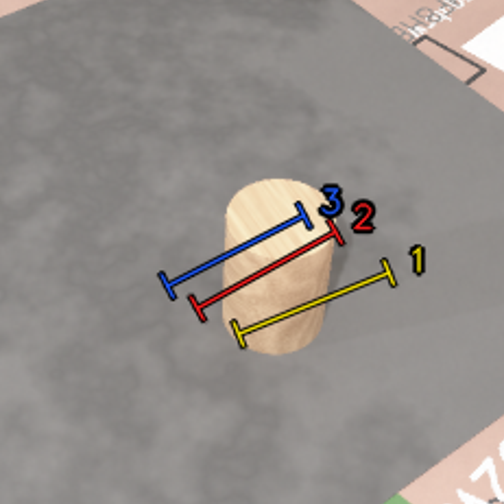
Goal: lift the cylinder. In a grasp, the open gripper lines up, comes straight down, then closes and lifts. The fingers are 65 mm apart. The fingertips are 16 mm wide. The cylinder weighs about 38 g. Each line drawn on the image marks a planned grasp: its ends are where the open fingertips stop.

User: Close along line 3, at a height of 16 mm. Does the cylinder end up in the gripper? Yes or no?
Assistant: No
